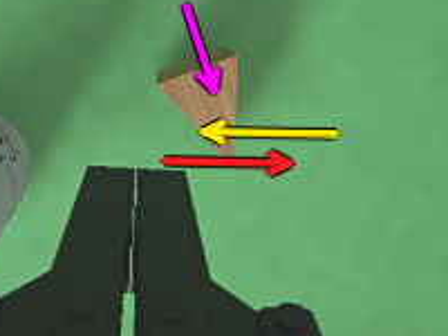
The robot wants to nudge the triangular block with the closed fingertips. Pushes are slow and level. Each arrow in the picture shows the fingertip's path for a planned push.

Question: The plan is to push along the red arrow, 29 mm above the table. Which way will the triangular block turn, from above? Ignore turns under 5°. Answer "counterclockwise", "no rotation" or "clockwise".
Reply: counterclockwise
